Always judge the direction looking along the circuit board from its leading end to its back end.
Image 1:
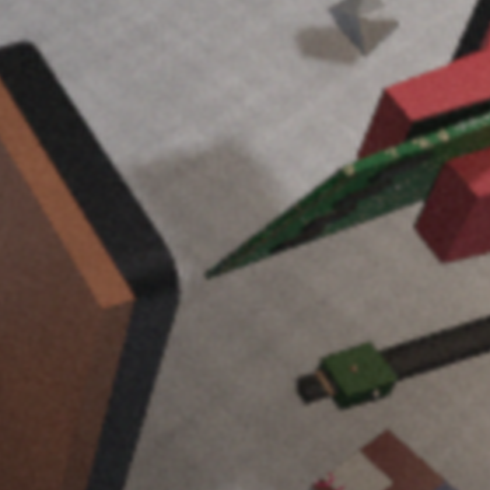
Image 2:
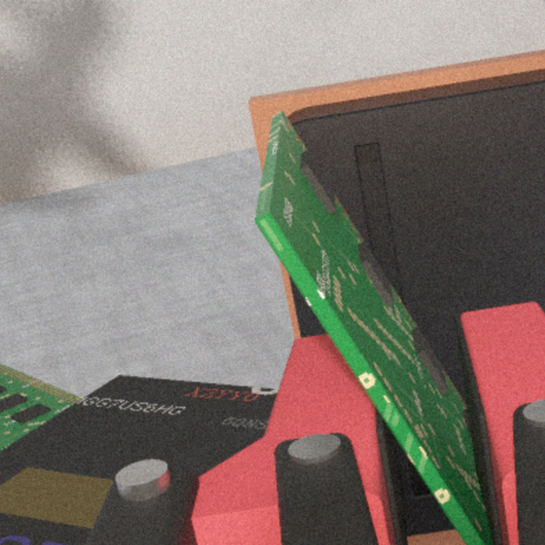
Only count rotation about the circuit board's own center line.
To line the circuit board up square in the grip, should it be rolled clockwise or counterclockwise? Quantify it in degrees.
22° counterclockwise
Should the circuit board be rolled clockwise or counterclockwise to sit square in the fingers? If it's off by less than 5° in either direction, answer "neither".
counterclockwise
